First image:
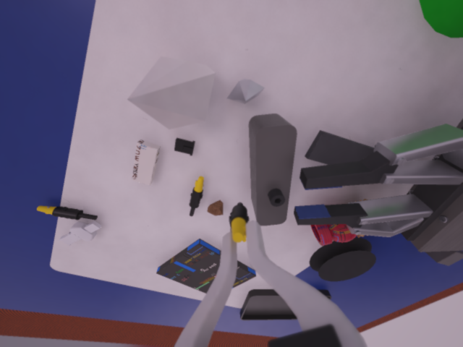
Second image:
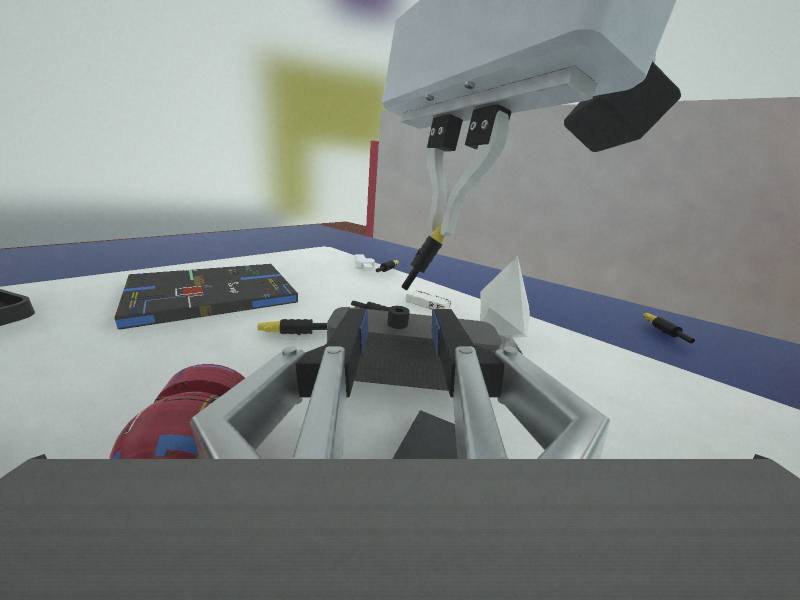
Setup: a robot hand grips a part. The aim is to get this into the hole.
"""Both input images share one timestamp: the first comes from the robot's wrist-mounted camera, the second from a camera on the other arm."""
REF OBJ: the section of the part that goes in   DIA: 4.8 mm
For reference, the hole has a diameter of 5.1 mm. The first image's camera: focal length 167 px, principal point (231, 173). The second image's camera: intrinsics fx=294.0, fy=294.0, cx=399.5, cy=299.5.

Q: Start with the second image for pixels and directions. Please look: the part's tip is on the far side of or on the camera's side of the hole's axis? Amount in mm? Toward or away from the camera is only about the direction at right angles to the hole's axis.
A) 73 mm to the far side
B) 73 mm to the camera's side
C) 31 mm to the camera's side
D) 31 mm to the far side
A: D

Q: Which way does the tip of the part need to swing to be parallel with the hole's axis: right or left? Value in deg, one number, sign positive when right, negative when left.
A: 26

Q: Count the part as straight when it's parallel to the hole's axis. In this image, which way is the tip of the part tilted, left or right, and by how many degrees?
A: Left, 26 degrees

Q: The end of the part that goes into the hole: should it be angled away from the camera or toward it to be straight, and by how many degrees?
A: Away from the camera, 6°

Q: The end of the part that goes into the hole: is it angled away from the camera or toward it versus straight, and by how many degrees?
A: Toward the camera, 6°

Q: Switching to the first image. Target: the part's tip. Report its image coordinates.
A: (240, 205)

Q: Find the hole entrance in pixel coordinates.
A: (277, 201)

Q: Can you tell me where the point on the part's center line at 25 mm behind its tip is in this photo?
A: (239, 216)

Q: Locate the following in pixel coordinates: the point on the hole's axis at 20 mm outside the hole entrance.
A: (286, 220)

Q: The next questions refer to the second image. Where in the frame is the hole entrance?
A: (399, 310)

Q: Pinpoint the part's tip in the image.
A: (404, 288)

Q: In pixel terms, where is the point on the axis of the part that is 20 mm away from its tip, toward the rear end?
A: (420, 262)

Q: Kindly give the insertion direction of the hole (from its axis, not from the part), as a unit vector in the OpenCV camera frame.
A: [-0.10, 0.92, 0.38]

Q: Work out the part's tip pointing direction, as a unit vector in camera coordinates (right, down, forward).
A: [-0.53, 0.81, 0.27]

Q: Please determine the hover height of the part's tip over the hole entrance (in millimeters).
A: 2

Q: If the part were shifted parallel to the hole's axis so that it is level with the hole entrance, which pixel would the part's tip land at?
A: (403, 291)

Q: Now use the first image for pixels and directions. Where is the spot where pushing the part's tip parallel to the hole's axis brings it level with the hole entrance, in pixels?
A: (239, 203)
